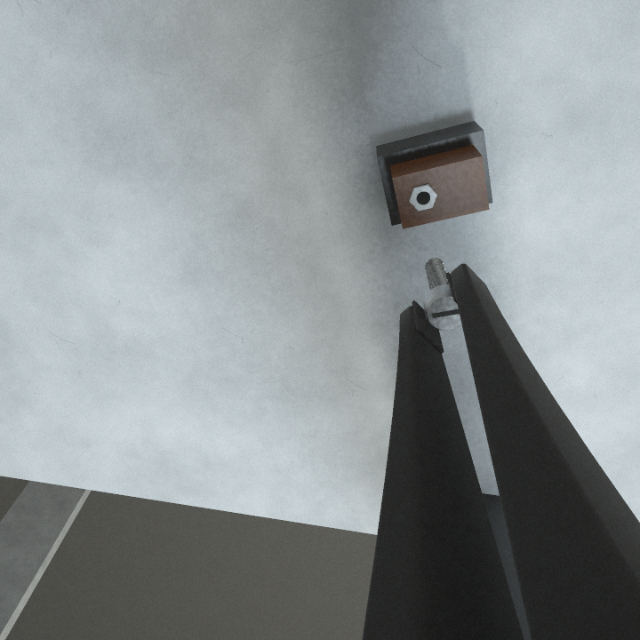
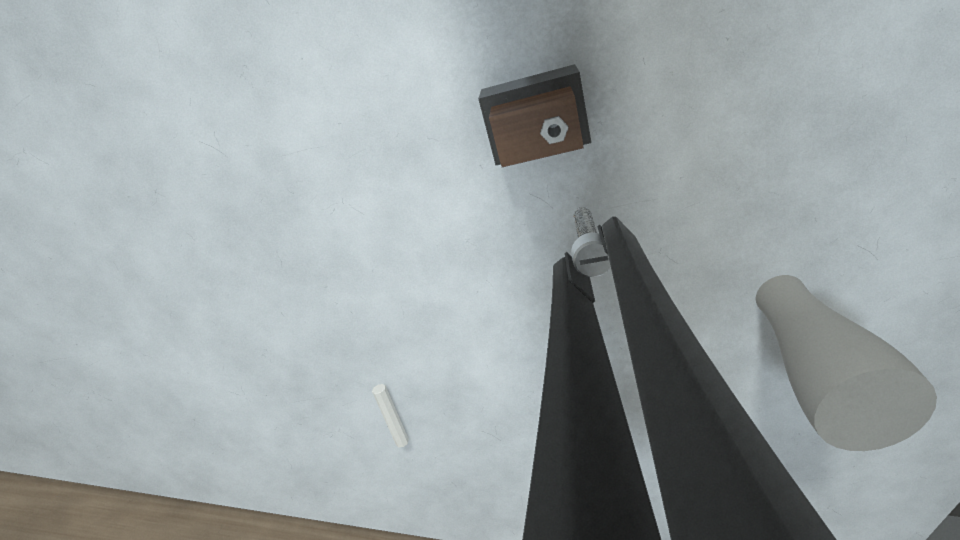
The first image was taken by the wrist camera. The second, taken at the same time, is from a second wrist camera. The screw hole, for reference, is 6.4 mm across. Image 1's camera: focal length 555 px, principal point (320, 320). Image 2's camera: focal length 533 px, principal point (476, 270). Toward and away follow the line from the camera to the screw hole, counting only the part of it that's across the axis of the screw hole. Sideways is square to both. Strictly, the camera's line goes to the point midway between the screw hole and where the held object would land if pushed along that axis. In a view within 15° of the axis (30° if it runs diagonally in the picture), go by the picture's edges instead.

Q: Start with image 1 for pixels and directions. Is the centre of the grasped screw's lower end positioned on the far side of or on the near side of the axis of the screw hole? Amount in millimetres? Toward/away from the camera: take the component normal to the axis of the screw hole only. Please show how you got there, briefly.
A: Image 1: tip at (434, 265), screw hole at (423, 198)
Image 2: tip at (582, 214), screw hole at (554, 130)
Let g be the gap along the axis, d the offset away from image 1's camera, and s the offset to the right in image 1
s ≈ -2.9 mm
In image 1 it looks 21.2 mm out along the axis: 0.3 g + 0.95 d + 0.02 s = 21.2
In image 2 it looks 28.5 mm out along the axis: 0.26 g - 0.96 d + 0.07 s = 28.5
Solving: g = 89.1 mm, d = -5.8 mm
Answer: Near side, 5.8 mm
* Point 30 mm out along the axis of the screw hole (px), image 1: (429, 219)
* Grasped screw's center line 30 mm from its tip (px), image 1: (446, 310)
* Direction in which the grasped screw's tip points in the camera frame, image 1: [0.07, -0.48, 0.87]
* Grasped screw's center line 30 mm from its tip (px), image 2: (593, 257)
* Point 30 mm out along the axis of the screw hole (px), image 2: (558, 149)
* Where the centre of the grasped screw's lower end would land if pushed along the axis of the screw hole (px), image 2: (563, 141)
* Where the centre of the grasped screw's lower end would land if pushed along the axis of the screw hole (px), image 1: (413, 187)
